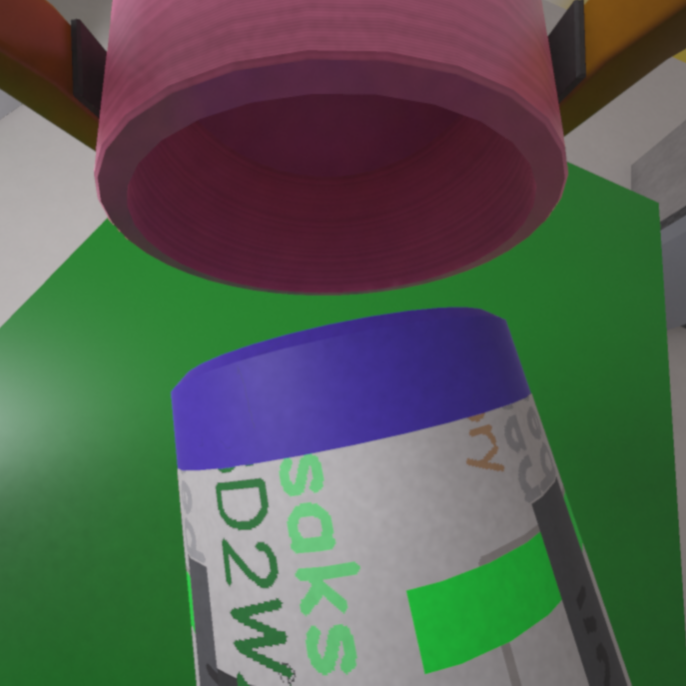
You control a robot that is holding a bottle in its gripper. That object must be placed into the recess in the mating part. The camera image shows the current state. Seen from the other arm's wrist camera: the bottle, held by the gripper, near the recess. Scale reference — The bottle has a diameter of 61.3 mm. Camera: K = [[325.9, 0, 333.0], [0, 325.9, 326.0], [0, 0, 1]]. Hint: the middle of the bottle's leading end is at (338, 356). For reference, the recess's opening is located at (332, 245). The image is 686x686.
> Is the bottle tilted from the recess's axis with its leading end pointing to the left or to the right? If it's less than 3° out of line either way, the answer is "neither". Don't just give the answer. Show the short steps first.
Leading end at (338, 356)
50 mm back along its center line: (401, 647)
If it were straight, that would be at (346, 640)
The difference has a component of 52.8 px to the right
At about 5.83 px/mm, that's 52.8 / 5.83 = 9.1 mm
Its rear end leans asin(9.1 / 50) = 10° that way, so its leading end points to the left
Answer: Left

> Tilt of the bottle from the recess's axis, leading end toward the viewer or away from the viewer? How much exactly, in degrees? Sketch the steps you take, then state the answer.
If it were straight, the bottle would be seen about 86° from end-on
It's seen about 82° from end-on
Its rear end leans 86 - 82 = 4° toward the viewer, so its leading end points away from the viewer
Answer: 4° away

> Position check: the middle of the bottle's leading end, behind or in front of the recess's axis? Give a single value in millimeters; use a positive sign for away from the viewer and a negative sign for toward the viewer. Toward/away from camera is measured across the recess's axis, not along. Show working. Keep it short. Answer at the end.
Leading end at (338, 356), recess at (332, 245)
Gap along the axis ≈ 20.1 mm
Pushed straight in, it lands at (336, 261)
Its miss has a component of 16.3 px away from the viewer
Scale that way ≈ 1.94 px/mm
Offset = 16.3 / 1.94 = 8.4 mm
Answer: 8.4

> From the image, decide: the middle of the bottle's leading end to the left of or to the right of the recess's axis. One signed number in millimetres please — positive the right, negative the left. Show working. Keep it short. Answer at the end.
Leading end at (338, 356), recess at (332, 245)
Gap along the axis ≈ 20.1 mm
Pushed straight in, it lands at (336, 261)
Its miss has a component of 3.6 px to the right
Scale that way ≈ 5.01 px/mm
Offset = 3.6 / 5.01 = 0.7 mm
Answer: 0.7
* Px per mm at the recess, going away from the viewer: 2.2
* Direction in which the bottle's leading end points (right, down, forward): [-0.20, -0.95, 0.23]
